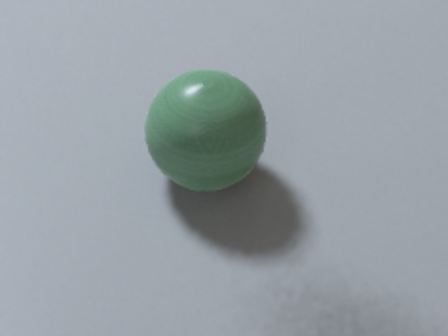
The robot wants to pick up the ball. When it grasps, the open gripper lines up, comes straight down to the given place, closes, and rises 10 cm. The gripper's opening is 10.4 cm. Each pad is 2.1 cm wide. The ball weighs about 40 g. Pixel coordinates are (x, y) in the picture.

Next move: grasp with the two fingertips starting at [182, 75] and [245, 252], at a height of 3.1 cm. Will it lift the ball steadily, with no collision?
Yes
